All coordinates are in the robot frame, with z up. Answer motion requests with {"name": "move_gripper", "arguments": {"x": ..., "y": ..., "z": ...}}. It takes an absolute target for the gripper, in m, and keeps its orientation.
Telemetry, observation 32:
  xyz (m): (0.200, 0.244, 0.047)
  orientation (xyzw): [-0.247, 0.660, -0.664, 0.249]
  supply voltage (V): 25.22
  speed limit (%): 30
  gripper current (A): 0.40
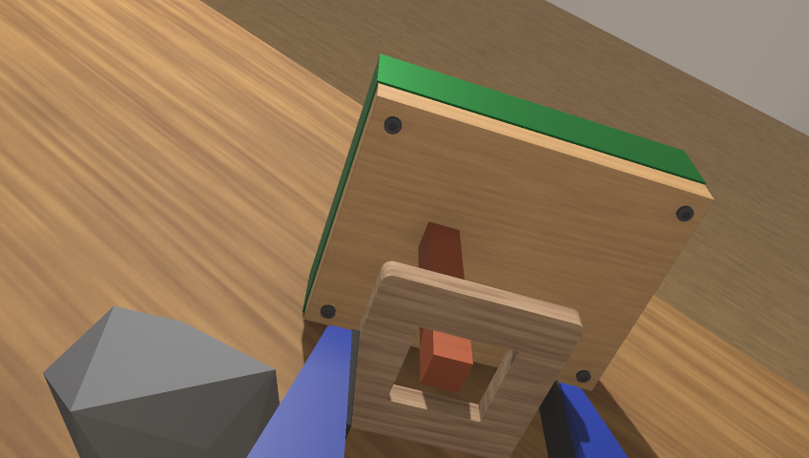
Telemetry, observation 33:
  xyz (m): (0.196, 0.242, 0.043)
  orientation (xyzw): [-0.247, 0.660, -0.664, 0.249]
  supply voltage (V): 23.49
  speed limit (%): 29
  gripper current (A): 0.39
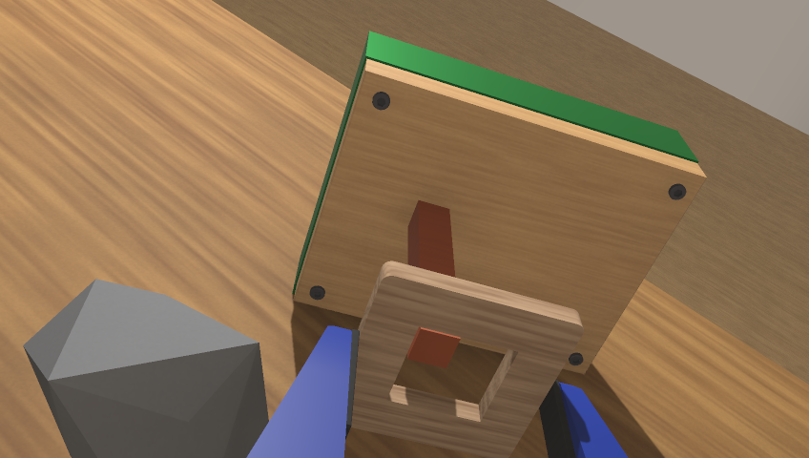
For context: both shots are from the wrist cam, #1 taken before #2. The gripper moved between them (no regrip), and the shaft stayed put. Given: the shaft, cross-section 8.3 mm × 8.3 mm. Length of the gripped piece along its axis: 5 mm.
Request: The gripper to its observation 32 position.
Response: {"name": "move_gripper", "arguments": {"x": 0.200, "y": 0.244, "z": 0.047}}
